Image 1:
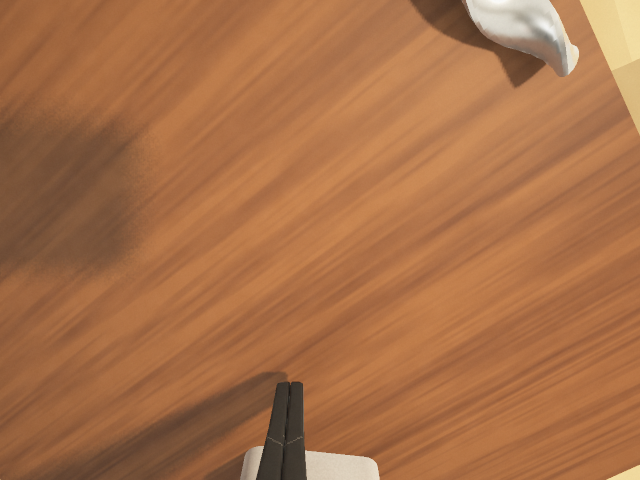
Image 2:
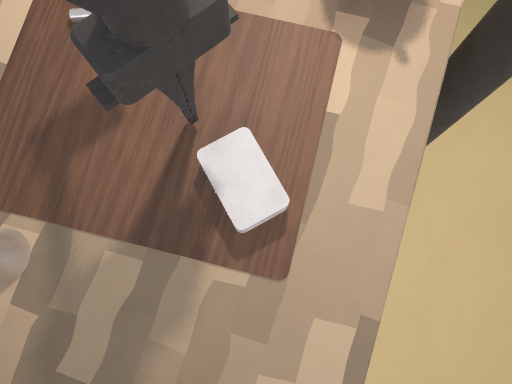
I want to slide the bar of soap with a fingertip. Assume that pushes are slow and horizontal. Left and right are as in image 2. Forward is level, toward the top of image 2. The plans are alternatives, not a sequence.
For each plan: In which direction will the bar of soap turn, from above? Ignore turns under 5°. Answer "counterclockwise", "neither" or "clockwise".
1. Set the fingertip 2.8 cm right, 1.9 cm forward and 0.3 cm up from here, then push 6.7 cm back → counterclockwise
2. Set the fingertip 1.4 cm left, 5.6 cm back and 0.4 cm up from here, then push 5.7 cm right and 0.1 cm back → clockwise
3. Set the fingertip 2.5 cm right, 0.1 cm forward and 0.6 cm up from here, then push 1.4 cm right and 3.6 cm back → neither
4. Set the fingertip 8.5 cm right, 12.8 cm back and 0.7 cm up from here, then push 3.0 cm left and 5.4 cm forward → neither
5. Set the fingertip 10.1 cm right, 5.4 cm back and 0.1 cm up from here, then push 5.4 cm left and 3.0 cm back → clockwise
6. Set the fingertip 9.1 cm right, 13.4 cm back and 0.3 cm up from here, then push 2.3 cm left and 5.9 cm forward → counterclockwise
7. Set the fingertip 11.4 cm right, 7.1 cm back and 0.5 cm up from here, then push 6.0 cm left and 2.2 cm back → clockwise
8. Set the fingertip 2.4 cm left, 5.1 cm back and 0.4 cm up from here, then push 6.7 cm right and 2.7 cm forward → clockwise
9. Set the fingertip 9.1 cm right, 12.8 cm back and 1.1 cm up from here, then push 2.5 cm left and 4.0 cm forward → neither
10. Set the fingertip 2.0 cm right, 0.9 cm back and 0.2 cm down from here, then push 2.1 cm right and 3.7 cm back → neither
